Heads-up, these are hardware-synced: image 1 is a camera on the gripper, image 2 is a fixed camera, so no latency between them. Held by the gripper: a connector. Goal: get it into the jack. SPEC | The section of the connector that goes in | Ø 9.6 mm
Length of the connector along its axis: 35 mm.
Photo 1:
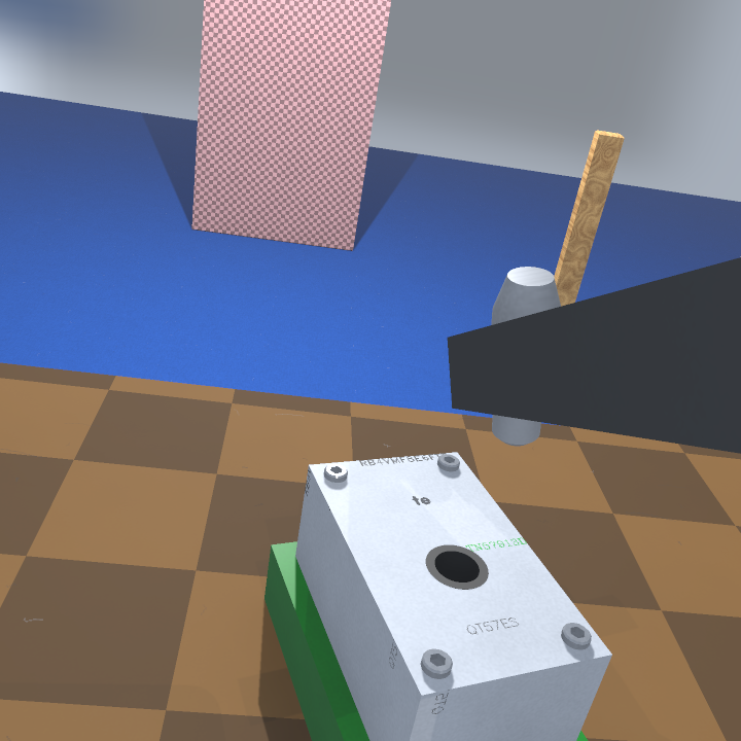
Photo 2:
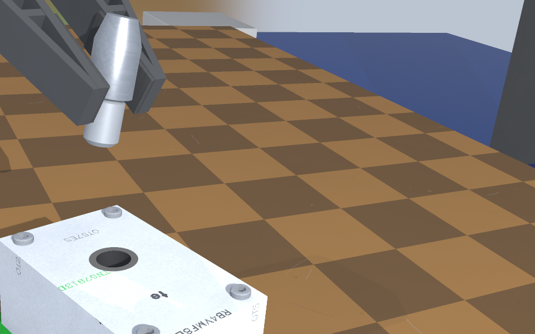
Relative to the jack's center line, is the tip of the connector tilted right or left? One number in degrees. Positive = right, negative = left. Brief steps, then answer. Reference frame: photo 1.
Tip at [515, 436]
30 mm back along its center line: [528, 303]
If it were straight, that would be at [554, 300]
The difference has a component of 24.3 px left
At about 5.53 px/mm, that's 24.3 / 5.53 = 4.4 mm
Its top leans asin(4.4 / 30) = 8° that way, so its tip points right
Answer: 8
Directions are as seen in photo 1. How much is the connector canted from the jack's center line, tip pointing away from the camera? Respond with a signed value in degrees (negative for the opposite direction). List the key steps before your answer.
If it were straight, the connector would be seen about 60° from end-on
It's seen about 54° from end-on
Its top leans 60 - 54 = 6° closer to the camera, so its tip points farther from the camera
Answer: 6
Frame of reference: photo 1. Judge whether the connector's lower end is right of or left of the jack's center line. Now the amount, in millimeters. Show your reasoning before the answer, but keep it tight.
Tip at [515, 436], jack at [457, 566]
Gap along the axis ≈ 36.5 mm
Pushed straight in, it lands at [476, 572]
Its miss has a component of 20.0 px right
Scale that way ≈ 4.53 px/mm
Offset = 20.0 / 4.53 = 4.4 mm
Answer: Right, 4.4 mm
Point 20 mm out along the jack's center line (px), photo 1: [476, 495]
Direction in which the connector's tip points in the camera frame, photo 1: [0.02, 0.85, 0.53]
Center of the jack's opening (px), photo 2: [113, 258]
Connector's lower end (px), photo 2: [100, 143]
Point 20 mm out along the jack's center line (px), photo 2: [115, 198]
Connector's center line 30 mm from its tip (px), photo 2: [119, 36]
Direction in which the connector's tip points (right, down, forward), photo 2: [-0.23, 0.95, 0.23]
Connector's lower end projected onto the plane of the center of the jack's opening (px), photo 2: [98, 259]
